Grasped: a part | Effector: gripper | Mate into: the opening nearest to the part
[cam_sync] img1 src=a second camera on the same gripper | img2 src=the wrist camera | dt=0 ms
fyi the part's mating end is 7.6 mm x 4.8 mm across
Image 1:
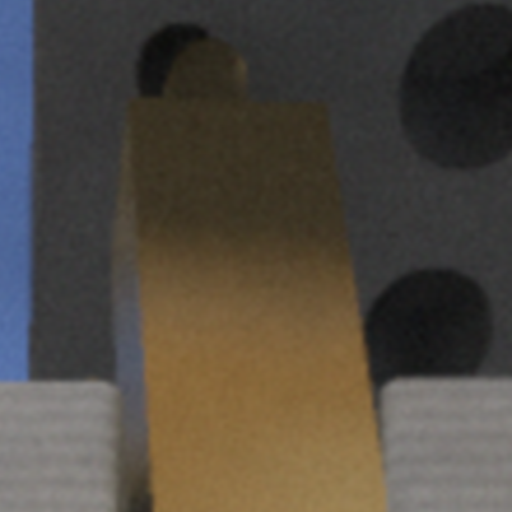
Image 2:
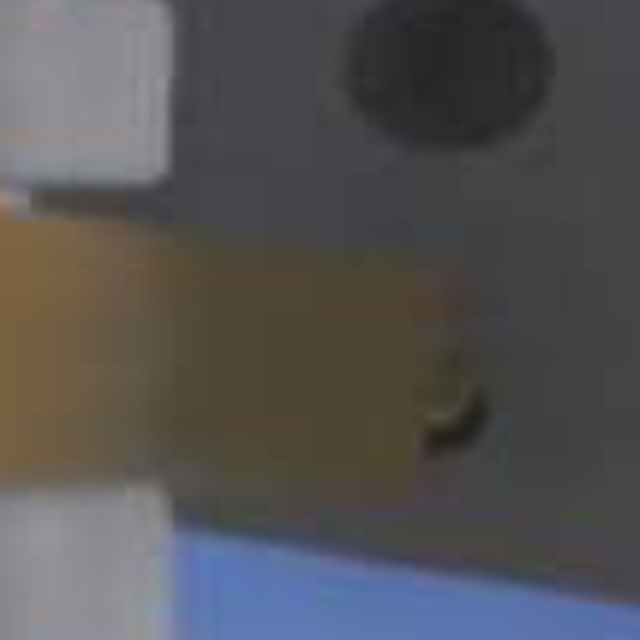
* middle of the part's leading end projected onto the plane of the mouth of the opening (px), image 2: (429, 376)
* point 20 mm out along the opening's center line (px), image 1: (174, 327)
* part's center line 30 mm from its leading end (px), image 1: (245, 489)

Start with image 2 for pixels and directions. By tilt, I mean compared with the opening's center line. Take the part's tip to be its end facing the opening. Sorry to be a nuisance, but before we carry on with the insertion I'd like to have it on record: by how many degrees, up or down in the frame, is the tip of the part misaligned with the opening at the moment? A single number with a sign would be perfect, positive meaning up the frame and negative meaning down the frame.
-4°
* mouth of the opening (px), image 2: (423, 404)

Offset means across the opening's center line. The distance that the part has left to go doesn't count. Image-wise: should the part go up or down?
Down

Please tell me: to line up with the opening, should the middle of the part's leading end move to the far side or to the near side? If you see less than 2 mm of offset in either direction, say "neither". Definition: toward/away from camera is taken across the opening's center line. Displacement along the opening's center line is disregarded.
neither

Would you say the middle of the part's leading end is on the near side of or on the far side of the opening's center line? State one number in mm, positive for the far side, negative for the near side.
-0.5
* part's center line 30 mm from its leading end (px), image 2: (20, 339)
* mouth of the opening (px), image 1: (180, 74)
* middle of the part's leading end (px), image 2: (426, 376)
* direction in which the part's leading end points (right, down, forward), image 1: [-0.08, -0.69, 0.72]

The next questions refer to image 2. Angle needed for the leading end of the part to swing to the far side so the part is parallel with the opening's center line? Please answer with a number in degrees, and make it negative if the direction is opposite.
-1

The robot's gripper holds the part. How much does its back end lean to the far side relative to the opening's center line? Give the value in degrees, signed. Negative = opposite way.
-1
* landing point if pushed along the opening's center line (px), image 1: (205, 79)
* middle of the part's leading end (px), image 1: (205, 83)
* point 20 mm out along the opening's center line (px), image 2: (166, 419)

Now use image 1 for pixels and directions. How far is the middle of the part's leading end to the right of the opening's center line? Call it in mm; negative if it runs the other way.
1.5

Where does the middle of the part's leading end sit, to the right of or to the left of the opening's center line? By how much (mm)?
right, 1.5 mm
